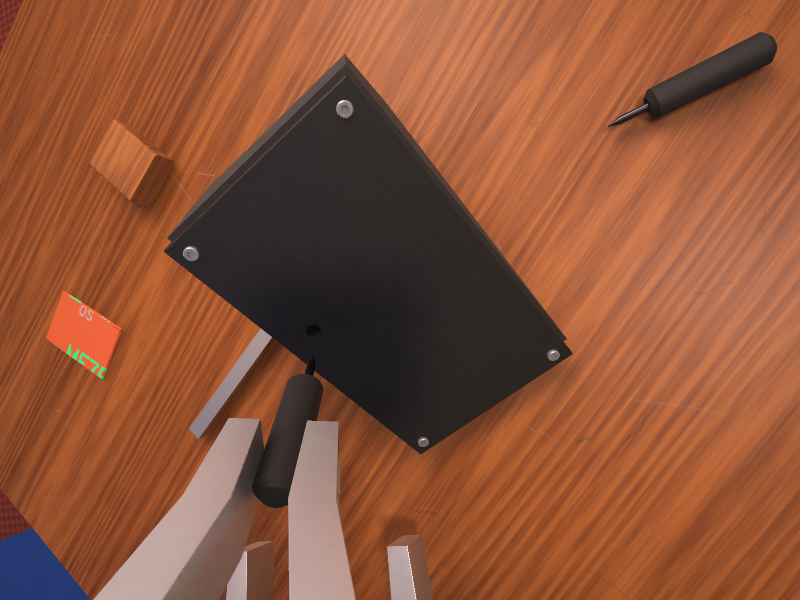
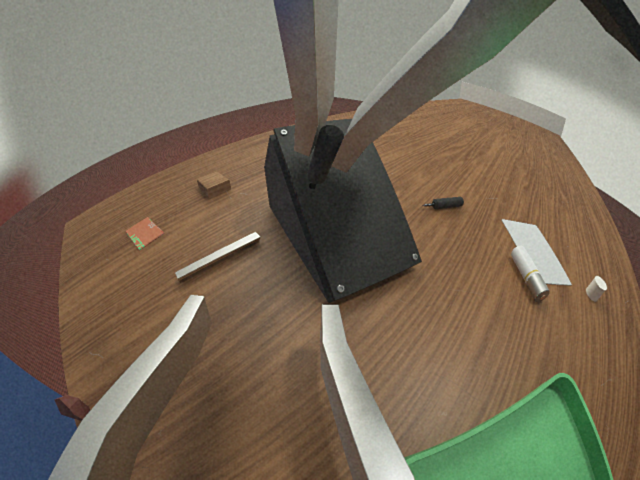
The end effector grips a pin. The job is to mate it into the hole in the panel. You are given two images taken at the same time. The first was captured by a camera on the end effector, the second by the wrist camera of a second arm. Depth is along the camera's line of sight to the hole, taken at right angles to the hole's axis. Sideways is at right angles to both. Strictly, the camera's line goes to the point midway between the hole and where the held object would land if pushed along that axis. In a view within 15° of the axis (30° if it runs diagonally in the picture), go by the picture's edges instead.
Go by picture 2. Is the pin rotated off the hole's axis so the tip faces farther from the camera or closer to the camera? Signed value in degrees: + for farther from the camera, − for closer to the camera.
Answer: -1
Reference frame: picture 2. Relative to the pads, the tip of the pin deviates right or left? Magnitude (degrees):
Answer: 0°
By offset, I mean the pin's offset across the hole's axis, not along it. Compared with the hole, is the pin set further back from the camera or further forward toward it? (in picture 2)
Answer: Further forward
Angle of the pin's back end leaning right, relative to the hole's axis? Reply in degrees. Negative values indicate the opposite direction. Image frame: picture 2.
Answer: -6
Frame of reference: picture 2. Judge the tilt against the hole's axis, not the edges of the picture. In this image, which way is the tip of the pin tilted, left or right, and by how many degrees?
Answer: Right, 6 degrees
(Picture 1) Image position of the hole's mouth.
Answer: (313, 330)
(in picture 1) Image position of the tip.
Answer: (313, 357)
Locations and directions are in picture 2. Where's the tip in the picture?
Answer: (311, 189)
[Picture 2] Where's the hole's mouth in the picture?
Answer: (312, 186)
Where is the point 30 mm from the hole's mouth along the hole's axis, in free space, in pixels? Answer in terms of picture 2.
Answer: (327, 163)
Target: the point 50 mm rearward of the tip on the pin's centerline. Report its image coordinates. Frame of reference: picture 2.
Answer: (331, 134)
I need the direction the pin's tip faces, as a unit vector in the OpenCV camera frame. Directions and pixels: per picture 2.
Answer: [-0.19, 0.28, 0.94]
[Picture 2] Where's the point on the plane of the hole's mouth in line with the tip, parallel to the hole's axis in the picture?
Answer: (309, 193)
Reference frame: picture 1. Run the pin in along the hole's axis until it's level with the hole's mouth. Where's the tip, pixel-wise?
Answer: (314, 344)
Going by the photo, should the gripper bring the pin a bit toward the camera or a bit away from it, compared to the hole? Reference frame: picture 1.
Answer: A bit toward the camera, 5 mm.
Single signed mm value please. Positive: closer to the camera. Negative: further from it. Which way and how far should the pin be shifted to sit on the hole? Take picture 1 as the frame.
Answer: 5
